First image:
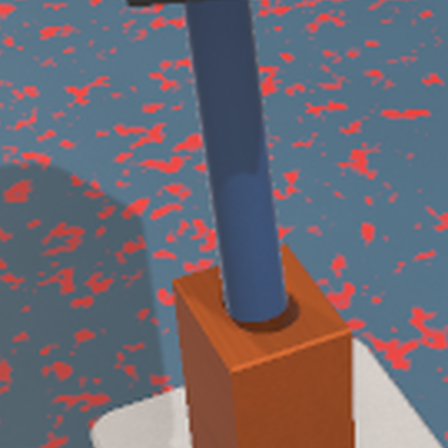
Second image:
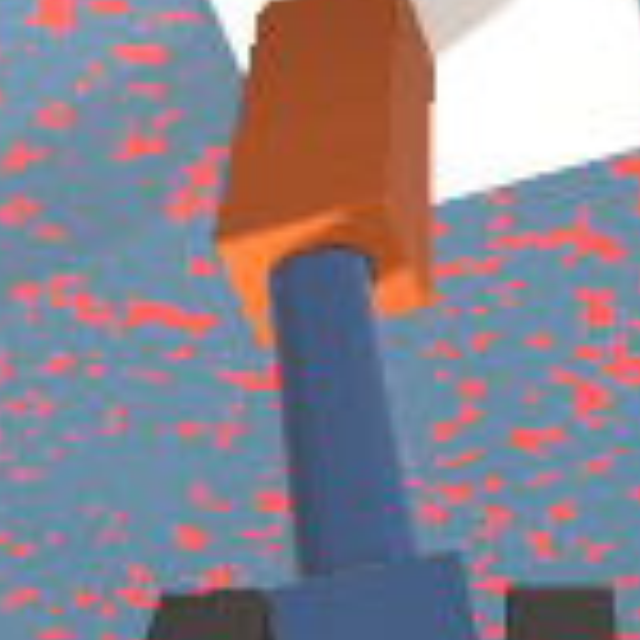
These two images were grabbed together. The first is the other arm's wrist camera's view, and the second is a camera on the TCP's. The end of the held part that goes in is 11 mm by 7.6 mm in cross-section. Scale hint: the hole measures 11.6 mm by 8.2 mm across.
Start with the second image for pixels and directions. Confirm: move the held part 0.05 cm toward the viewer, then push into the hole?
Not yet. That move goes the wrong way. Tilt the held part's tail end 9° to the left and 3° away from the viewer, pivoting on its tip. Turn it 16° anticlockwise, as seen from its tail end. Move the held part 0.05 cm away from the viewer. Then guide it straight in.
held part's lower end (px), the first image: [255, 298]
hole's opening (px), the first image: [259, 302]
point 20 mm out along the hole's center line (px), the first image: [250, 173]
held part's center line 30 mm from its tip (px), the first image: [226, 77]
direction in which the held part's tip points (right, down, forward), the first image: [0.09, 0.86, 0.50]
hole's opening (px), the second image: [322, 277]
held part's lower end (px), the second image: [317, 280]
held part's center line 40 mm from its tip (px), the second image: [360, 582]
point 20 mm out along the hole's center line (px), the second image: [307, 419]
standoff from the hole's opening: 0.11 cm
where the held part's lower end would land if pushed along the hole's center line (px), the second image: [318, 273]
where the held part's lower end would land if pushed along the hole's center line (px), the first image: [255, 305]
